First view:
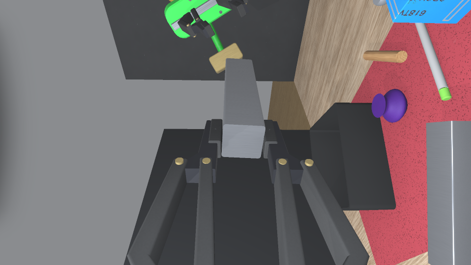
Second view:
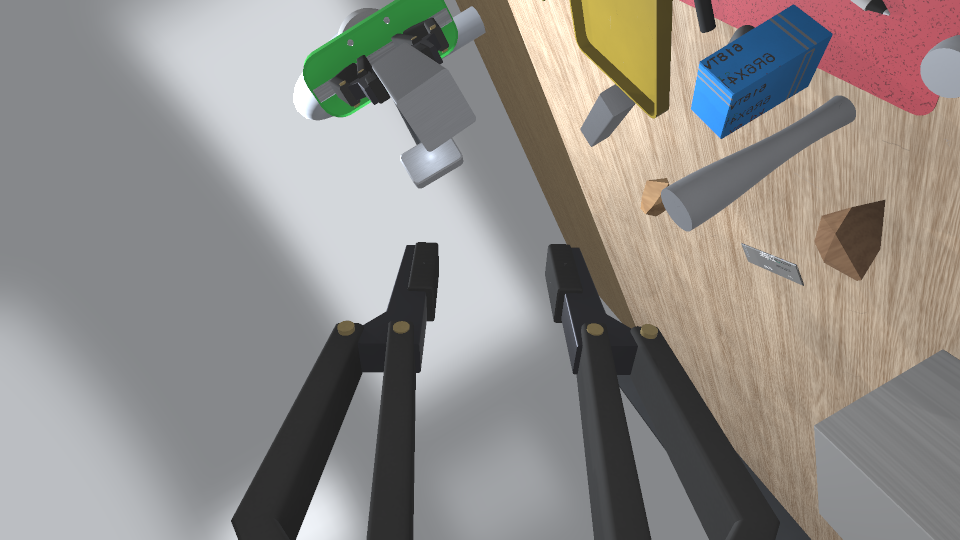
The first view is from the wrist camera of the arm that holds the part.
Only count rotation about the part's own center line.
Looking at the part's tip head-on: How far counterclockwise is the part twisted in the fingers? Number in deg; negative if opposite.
3
